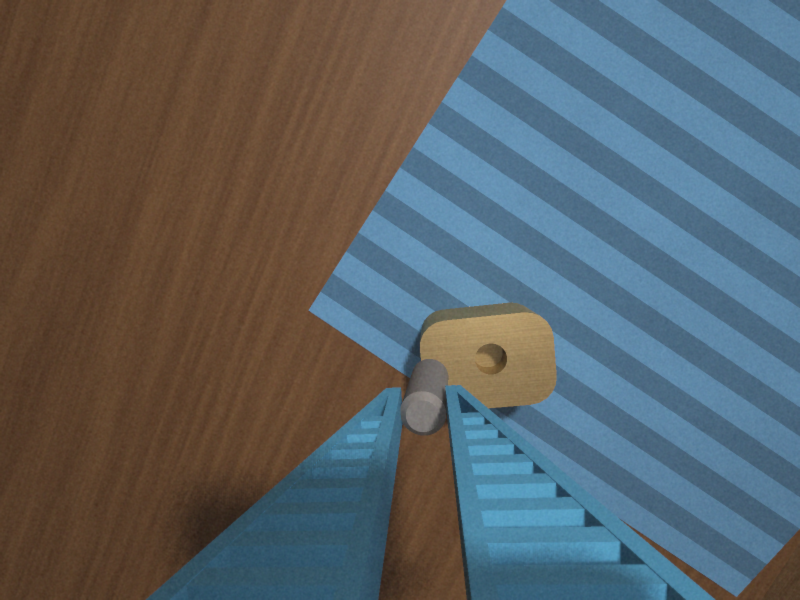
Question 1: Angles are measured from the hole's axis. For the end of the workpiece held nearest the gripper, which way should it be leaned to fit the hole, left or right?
right

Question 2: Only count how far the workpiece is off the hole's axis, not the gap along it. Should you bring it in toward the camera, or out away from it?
Out away from it

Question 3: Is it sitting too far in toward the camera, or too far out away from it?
Too far in toward the camera

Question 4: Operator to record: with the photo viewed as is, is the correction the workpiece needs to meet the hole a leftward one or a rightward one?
Rightward
